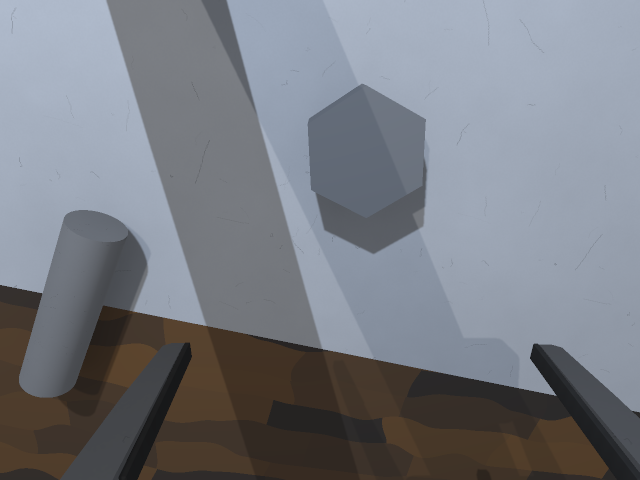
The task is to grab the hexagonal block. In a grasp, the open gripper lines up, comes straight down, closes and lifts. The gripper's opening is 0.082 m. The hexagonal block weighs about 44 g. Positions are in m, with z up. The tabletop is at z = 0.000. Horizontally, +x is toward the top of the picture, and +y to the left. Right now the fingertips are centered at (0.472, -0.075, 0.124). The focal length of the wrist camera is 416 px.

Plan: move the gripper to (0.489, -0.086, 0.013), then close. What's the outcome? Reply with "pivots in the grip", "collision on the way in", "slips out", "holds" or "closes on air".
holds
